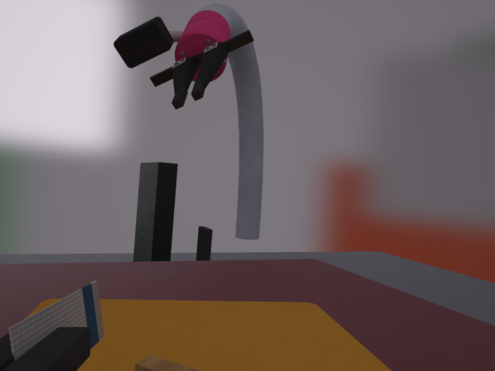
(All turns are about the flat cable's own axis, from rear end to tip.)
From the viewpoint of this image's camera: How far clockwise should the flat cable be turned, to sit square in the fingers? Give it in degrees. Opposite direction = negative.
8

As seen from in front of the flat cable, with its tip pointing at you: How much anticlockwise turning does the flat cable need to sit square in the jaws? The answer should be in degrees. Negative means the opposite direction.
8
